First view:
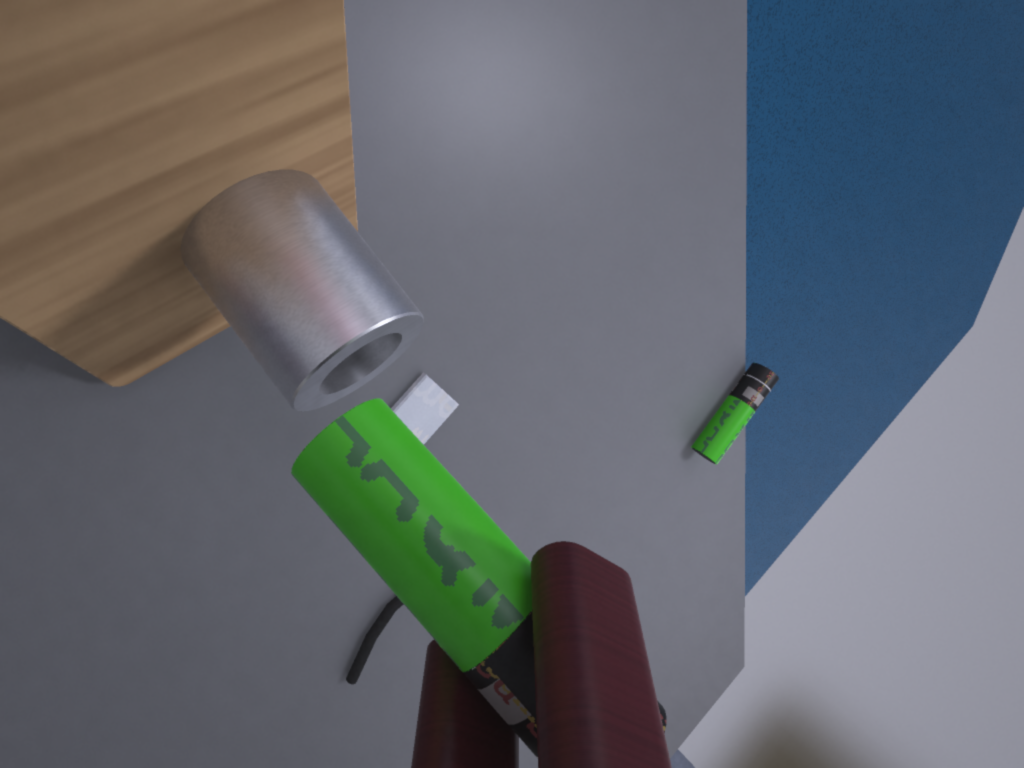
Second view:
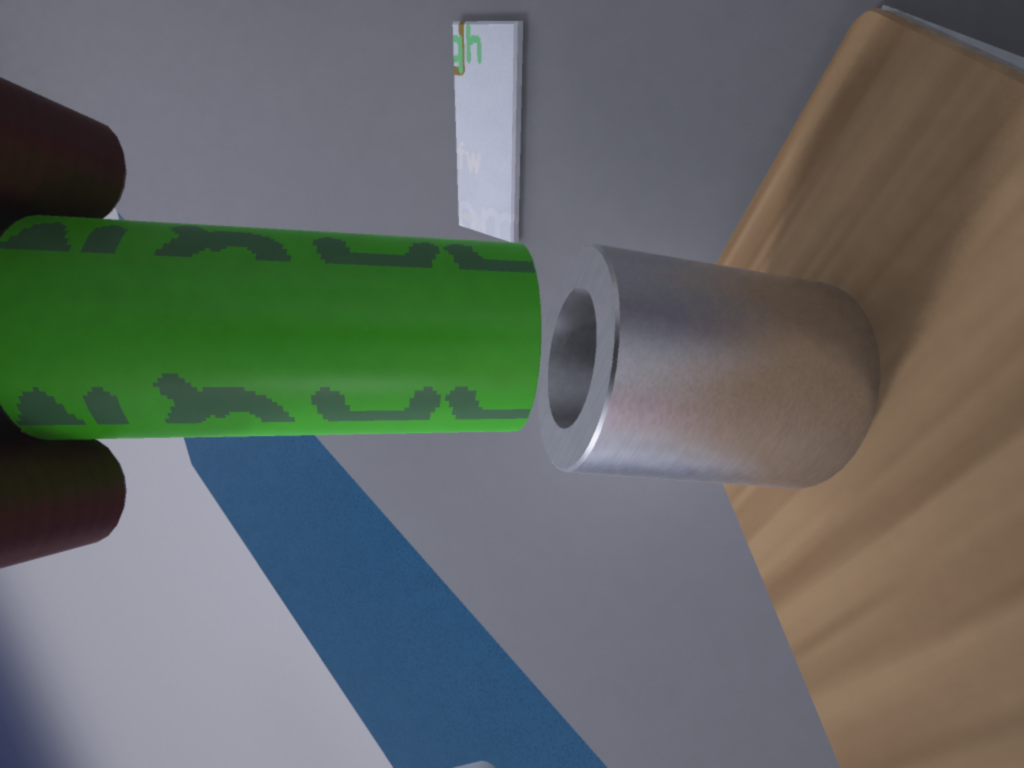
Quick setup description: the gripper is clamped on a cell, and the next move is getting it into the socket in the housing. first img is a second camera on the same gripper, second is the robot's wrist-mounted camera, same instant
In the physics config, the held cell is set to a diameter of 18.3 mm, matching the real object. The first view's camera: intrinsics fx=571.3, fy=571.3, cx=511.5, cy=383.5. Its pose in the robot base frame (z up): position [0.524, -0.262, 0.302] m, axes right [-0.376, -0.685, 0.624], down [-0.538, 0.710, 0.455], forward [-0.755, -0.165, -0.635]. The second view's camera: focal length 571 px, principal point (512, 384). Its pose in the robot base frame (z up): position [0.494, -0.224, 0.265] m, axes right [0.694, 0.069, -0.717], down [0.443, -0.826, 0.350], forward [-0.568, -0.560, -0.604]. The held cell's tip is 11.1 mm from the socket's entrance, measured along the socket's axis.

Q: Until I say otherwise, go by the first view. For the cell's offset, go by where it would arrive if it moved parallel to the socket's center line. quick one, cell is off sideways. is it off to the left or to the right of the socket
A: to the left

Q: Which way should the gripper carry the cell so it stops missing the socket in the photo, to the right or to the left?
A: It should carry it to the right.

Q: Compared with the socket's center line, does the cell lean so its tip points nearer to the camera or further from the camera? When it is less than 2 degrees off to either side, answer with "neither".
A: further

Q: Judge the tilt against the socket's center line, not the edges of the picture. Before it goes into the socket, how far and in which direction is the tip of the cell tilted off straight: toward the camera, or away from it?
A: 4° away from the camera

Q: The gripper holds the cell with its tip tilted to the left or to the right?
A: The tip is tilted to the left.

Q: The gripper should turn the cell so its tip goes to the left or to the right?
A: So the tip goes to the right.

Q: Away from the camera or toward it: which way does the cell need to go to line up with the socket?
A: away

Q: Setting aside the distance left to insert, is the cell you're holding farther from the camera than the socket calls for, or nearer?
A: Nearer
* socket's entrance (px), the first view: (361, 364)
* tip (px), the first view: (338, 435)
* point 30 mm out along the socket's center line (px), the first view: (457, 489)
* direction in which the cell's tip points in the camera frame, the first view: [-0.69, -0.72, 0.13]
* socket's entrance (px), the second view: (569, 357)
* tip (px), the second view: (518, 338)
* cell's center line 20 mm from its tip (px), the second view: (304, 334)
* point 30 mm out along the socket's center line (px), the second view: (333, 329)
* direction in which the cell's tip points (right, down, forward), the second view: [0.97, 0.00, 0.23]
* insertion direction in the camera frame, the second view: [0.97, 0.10, 0.23]
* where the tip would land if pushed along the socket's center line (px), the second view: (622, 351)
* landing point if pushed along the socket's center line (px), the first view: (297, 382)

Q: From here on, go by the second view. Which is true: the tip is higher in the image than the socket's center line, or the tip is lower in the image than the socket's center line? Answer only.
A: higher

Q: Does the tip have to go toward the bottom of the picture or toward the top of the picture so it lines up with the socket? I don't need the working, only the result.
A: down
